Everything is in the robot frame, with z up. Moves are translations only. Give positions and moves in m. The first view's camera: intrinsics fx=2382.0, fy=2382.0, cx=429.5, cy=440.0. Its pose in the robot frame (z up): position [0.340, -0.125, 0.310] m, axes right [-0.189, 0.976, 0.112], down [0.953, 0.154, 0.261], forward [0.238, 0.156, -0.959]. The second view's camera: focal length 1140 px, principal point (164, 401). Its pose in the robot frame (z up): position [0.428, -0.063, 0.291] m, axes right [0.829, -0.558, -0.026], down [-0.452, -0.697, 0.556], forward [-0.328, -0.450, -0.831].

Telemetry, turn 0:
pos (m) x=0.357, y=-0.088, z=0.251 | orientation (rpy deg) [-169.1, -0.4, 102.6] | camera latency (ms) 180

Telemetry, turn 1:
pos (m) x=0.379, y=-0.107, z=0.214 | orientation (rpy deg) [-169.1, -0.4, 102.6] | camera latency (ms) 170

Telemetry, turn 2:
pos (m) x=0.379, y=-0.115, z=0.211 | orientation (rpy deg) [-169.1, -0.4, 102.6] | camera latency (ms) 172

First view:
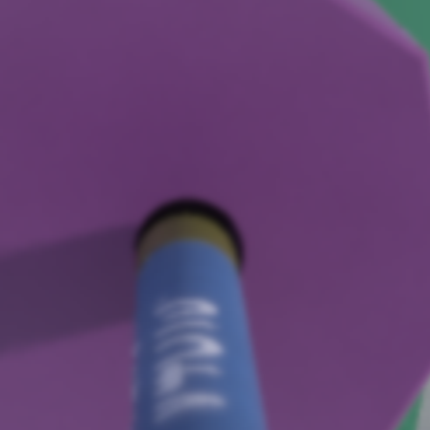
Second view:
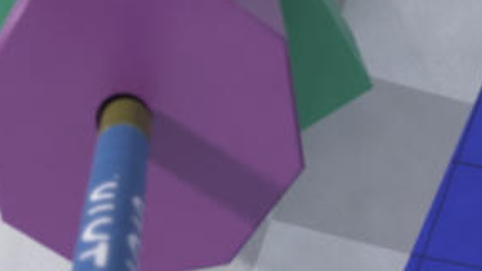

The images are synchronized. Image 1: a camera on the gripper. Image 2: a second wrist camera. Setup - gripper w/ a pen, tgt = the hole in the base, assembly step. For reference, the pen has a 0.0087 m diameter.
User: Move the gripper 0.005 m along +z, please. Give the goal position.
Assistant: x=0.379, y=-0.115, z=0.216
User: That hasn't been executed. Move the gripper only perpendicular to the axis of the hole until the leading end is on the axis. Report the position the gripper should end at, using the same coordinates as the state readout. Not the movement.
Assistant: x=0.378, y=-0.115, z=0.211
